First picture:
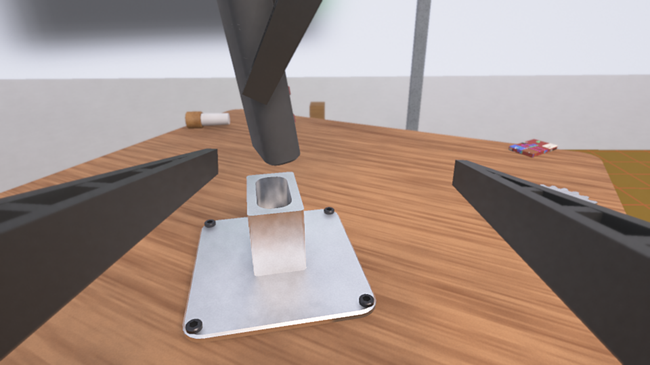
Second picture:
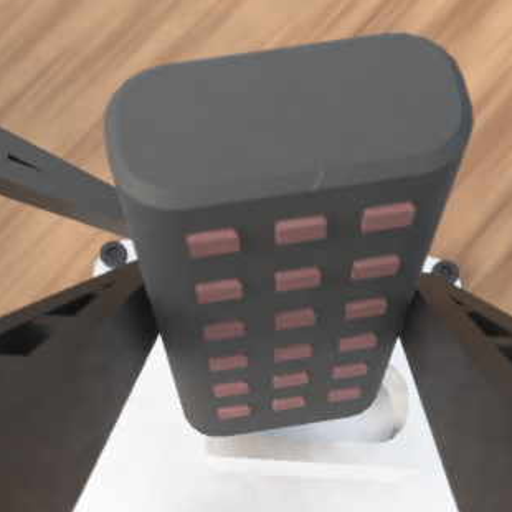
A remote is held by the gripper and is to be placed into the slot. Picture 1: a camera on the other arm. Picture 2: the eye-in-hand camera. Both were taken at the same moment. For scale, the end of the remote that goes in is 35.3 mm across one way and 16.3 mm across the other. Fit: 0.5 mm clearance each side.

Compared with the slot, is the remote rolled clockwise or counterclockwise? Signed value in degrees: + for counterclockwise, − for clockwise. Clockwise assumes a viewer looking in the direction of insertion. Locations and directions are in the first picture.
12

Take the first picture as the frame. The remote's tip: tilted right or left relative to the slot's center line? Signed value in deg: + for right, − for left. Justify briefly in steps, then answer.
Tip at [275, 151]
50 mm back along its center line: [251, 39]
If it were straight, that would be at [267, 37]
The difference has a component of 16.2 px left
At about 2.48 px/mm, that's 16.2 / 2.48 = 6.5 mm
Its rear end leans asin(6.5 / 50) = 7° that way, so its tip points right
=> 7

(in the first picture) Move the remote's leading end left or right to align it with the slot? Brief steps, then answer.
Tip at [275, 151], slot at [272, 191]
Gap along the axis ≈ 25.4 mm
Pushed straight in, it lands at [279, 198]
Its miss has a component of 5.6 px right
Scale that way ≈ 1.98 px/mm
Offset = 5.6 / 1.98 = 2.8 mm
=> Left

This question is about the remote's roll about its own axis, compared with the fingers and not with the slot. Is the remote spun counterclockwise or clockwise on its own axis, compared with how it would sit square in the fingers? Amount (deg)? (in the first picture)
Counterclockwise, 12°

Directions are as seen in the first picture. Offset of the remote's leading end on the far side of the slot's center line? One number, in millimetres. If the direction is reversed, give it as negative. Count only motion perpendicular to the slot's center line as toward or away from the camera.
-9.0

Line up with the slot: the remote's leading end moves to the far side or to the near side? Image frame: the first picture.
Far side

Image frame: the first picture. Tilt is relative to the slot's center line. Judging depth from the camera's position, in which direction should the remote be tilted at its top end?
Away from the camera's position

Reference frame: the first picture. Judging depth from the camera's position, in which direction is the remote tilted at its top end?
Toward the camera's position
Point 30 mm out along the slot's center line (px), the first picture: [268, 136]
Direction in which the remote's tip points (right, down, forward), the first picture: [0.14, 0.87, 0.47]
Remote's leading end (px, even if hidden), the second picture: [278, 385]
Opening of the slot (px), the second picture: [320, 398]
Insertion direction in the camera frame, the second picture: [0.00, 0.23, 0.97]
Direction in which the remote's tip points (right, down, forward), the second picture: [0.02, 0.36, 0.93]
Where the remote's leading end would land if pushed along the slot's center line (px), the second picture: [274, 407]
